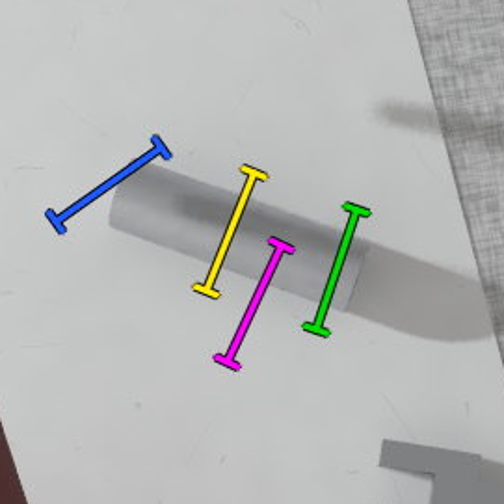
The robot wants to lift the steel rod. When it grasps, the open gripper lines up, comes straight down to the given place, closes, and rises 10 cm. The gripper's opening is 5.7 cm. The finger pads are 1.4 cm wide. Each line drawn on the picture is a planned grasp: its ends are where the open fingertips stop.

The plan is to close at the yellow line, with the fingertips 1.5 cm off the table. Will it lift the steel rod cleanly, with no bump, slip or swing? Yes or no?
Yes
